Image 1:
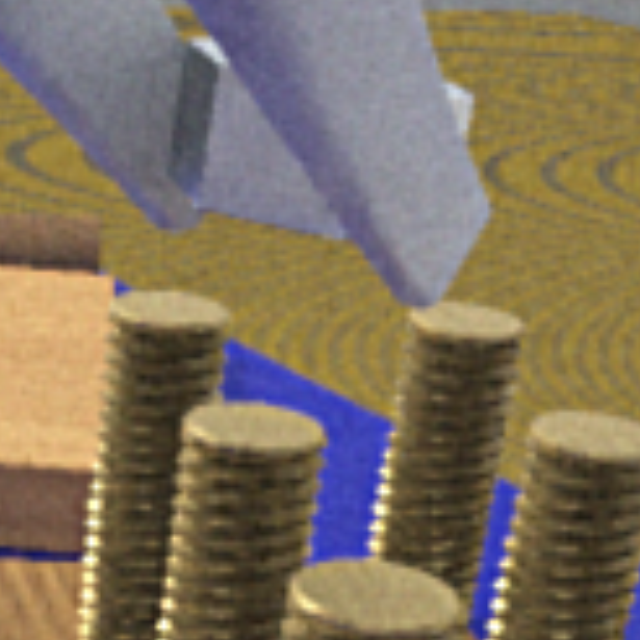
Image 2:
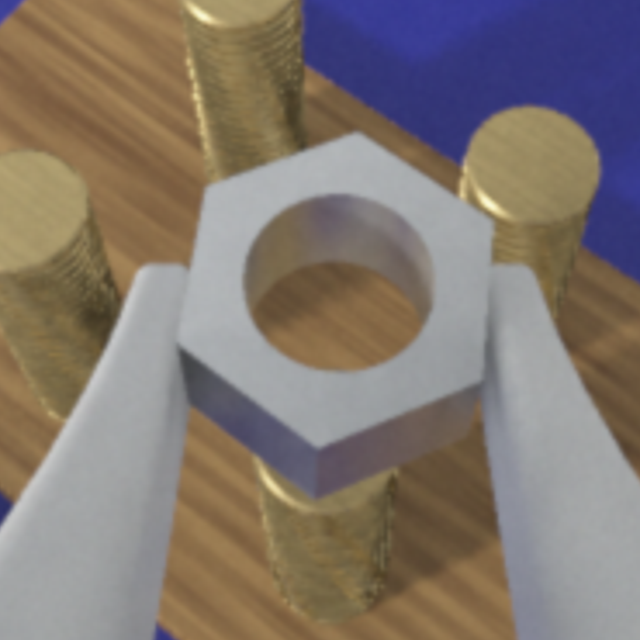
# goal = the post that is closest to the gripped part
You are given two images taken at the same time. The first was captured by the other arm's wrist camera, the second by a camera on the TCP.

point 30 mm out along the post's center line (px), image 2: (324, 335)
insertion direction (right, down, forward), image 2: [0.00, 0.55, 0.84]
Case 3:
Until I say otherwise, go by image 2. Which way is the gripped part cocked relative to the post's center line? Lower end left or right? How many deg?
left, 2°
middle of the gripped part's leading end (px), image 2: (335, 343)
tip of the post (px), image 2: (326, 437)
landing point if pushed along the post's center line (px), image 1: (273, 423)
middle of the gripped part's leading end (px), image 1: (302, 206)
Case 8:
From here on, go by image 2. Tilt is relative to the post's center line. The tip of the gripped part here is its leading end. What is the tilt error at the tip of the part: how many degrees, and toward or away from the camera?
3° toward the camera
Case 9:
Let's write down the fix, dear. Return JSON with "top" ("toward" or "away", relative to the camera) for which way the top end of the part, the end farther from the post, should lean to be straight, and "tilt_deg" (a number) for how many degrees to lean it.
{"top": "toward", "tilt_deg": 3}
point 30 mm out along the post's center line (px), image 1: (292, 134)
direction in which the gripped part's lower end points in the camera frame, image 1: [-0.15, 0.87, 0.47]
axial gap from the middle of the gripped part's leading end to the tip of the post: 22.9 mm
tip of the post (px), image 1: (255, 424)
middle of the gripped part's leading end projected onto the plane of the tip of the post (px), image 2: (335, 419)
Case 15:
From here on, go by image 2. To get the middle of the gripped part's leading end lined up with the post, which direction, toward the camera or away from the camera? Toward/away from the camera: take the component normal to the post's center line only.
toward
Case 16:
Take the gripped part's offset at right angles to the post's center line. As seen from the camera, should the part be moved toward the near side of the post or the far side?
near
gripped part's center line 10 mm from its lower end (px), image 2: (338, 297)
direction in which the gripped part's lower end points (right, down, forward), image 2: [-0.03, 0.59, 0.81]
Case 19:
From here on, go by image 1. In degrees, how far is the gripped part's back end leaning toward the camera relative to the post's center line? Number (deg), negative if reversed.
-1
